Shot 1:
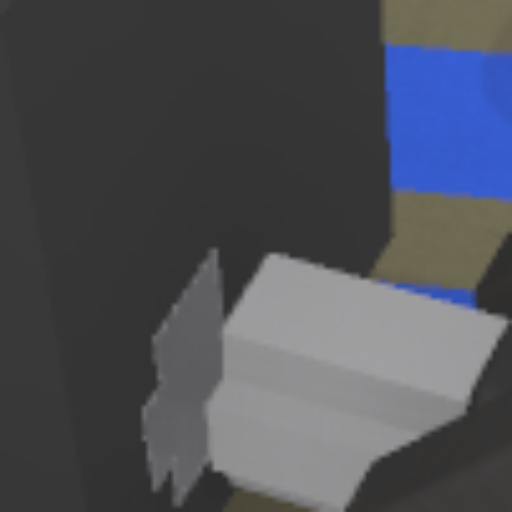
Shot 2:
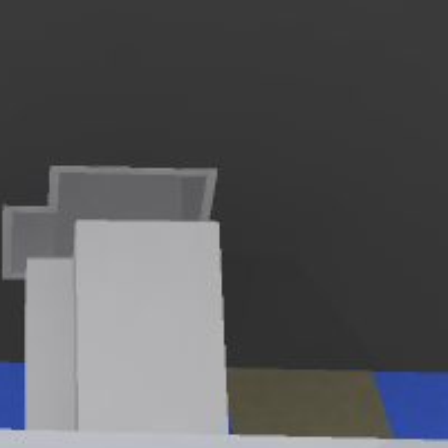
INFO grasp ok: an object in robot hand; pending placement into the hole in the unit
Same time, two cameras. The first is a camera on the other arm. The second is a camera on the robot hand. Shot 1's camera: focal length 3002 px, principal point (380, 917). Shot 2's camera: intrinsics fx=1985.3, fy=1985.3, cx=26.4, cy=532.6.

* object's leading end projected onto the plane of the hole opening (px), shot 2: (138, 231)
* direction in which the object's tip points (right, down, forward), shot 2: [0.00, -0.92, 0.40]

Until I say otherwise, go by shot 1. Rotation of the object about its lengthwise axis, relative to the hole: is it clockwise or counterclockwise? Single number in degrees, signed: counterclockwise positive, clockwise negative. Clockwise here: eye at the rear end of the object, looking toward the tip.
0.0

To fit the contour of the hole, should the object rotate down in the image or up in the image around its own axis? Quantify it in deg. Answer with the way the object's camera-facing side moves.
0.0°
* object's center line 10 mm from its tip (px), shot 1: (414, 418)
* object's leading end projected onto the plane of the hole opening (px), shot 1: (197, 356)

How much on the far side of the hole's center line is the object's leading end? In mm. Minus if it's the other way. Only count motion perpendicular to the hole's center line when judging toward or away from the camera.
-0.6

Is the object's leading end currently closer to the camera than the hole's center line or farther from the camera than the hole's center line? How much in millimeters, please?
closer, 0.6 mm
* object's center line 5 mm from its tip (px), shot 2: (140, 372)

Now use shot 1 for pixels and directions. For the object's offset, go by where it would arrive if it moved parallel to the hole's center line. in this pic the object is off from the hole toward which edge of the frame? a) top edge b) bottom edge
a

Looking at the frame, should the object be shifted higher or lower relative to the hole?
Lower
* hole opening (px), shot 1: (195, 379)
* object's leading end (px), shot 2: (138, 281)
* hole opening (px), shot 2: (125, 245)

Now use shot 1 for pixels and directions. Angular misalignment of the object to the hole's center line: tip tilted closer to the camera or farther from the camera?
closer

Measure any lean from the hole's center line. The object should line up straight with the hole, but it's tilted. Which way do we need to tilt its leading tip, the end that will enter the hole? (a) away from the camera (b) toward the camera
a
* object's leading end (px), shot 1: (246, 369)
